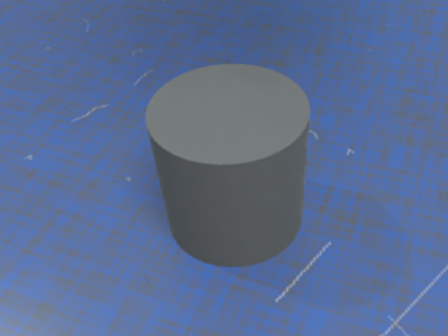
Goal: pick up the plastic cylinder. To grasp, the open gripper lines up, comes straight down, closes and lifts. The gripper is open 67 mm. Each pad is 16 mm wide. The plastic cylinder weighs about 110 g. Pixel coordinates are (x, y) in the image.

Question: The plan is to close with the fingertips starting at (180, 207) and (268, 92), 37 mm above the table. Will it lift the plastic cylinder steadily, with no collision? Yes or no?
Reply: Yes
